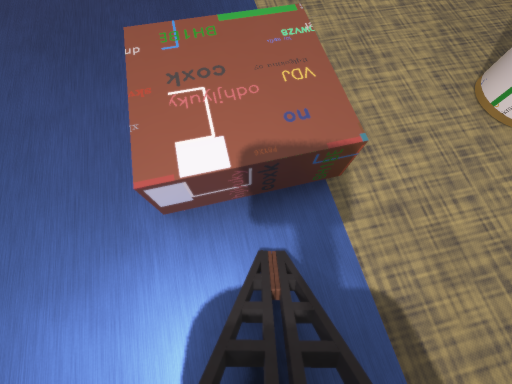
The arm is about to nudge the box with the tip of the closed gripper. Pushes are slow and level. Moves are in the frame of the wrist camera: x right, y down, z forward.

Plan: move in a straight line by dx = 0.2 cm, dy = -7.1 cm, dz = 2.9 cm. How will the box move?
It slides, and turns counterclockwise by about 15° (seen from above).

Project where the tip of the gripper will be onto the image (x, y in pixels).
(271, 126)
